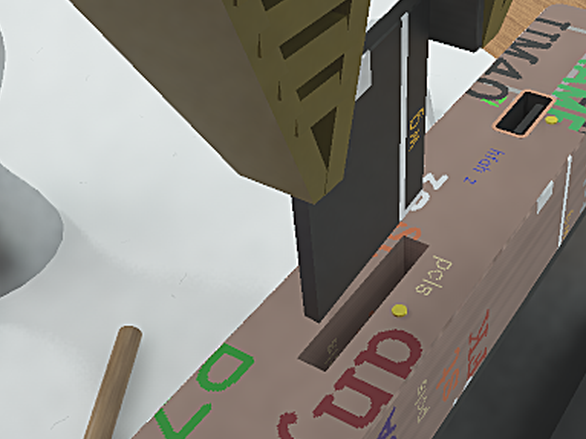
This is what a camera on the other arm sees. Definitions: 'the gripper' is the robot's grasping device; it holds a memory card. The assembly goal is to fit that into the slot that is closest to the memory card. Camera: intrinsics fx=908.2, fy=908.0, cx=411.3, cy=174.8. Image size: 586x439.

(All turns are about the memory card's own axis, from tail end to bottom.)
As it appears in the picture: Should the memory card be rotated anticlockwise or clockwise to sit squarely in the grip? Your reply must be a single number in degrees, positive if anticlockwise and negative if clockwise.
0
